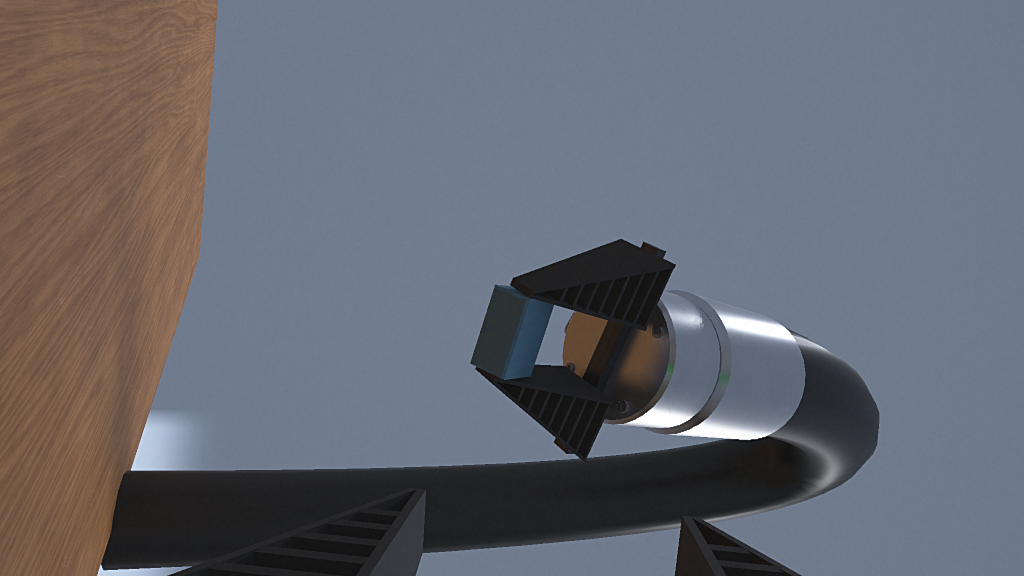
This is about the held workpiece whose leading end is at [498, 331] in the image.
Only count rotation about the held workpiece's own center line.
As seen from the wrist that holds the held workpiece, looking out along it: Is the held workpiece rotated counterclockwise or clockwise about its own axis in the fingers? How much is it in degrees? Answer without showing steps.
Clockwise, 5°

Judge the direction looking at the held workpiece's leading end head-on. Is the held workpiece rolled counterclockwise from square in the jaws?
Yes

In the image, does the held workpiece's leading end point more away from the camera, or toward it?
Toward

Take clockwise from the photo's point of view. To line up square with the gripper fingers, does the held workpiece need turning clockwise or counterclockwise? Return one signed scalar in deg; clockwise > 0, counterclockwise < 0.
5
